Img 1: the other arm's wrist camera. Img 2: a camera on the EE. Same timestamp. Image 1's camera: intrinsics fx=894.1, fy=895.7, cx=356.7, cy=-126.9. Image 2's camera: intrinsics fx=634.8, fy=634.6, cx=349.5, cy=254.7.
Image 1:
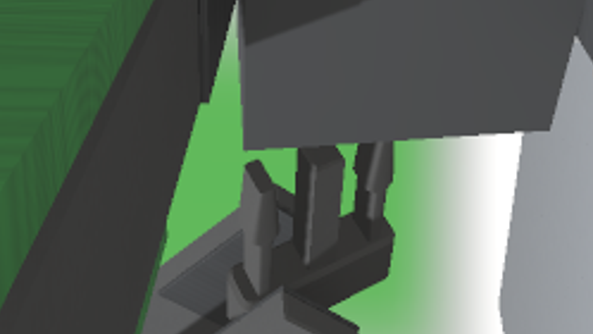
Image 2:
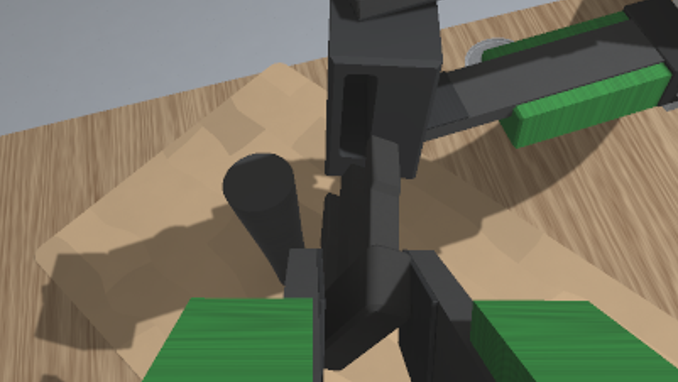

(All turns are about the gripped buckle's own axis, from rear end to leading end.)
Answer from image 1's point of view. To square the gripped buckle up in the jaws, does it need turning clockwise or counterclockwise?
Clockwise
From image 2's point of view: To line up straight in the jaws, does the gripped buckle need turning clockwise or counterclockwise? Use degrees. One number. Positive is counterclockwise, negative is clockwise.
22
